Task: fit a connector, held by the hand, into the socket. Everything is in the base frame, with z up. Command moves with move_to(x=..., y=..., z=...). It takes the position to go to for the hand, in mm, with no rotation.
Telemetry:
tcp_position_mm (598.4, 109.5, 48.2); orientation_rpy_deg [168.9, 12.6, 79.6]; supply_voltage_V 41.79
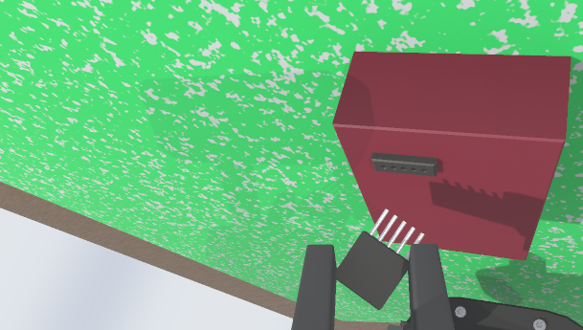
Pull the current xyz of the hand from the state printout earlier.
(598.4, 109.5, 48.2)

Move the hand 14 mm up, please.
move_to(x=598.4, y=109.5, z=62.2)

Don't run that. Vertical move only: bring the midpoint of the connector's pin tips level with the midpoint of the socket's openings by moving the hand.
move_to(x=598.4, y=109.5, z=34.5)
